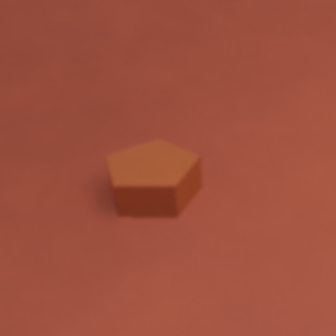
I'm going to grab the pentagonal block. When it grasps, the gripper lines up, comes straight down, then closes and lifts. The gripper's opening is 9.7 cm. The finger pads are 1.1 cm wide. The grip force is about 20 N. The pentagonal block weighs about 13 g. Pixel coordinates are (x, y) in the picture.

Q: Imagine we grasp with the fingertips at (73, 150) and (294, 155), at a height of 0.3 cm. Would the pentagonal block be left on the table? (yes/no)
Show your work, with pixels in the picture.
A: Way in: clear.
Between the pads: nothing. They close 0.3 cm to the side of it.
Answer: yes
